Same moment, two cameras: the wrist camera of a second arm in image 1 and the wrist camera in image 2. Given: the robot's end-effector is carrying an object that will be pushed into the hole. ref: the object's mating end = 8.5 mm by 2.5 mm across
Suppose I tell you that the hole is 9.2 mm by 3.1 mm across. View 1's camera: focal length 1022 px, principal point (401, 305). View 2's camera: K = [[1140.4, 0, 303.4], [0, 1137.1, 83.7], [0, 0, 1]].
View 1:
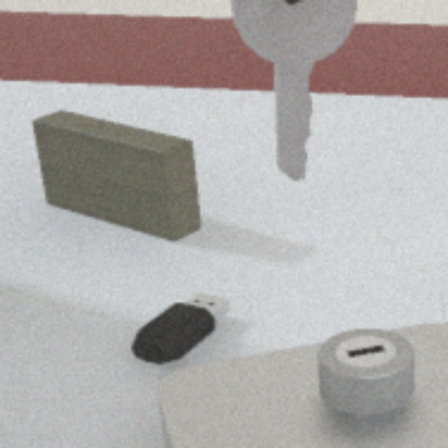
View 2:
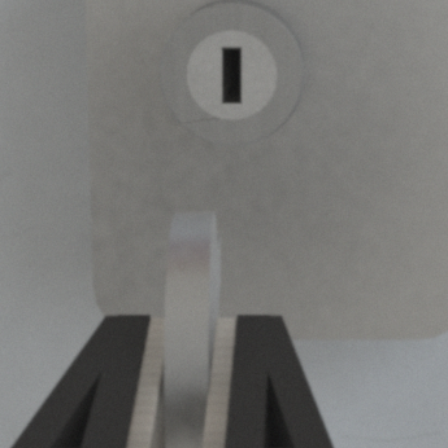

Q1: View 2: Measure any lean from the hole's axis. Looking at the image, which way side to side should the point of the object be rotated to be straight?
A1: Right

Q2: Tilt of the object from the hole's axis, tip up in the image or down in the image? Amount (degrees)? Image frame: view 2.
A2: 2° down

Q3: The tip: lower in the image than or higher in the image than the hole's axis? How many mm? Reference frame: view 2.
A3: 14.4 mm lower

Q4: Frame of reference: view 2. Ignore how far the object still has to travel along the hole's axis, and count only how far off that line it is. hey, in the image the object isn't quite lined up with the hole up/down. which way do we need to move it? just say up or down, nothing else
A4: up

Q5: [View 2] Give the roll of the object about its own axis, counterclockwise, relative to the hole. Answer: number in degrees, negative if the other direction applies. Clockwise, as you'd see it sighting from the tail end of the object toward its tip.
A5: 0
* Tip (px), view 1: (297, 178)
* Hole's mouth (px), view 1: (366, 351)
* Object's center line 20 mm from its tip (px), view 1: (296, 87)
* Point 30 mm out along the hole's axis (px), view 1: (363, 237)
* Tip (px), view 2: (210, 243)
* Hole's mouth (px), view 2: (231, 75)
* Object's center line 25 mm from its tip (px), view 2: (201, 308)
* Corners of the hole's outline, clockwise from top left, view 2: (221, 47), (241, 47), (241, 103), (222, 103)
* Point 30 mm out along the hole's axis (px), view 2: (217, 106)
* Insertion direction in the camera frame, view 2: [0.00, -0.15, 0.99]
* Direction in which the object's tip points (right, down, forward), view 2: [-0.04, -0.12, 0.99]
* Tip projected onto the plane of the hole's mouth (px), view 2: (233, 162)
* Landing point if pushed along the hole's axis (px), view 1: (308, 362)
